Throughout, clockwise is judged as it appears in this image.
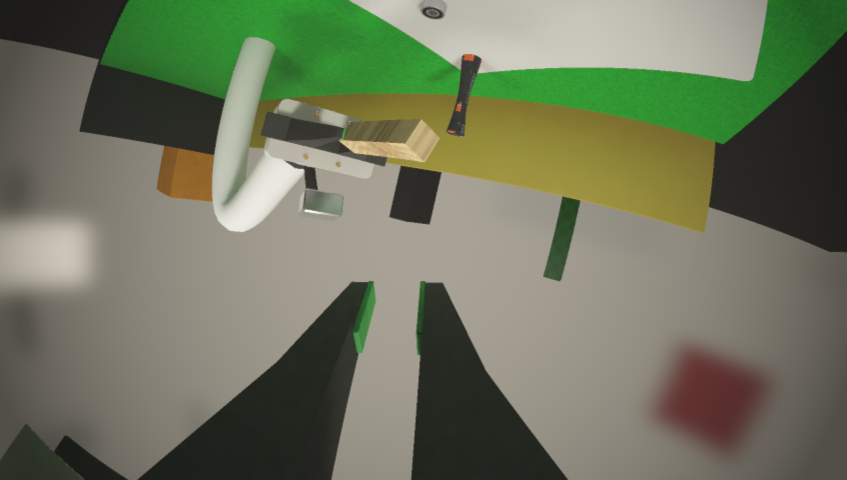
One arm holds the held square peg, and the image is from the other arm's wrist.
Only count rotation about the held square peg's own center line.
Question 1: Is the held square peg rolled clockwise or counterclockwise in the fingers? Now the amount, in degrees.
Clockwise, 20°
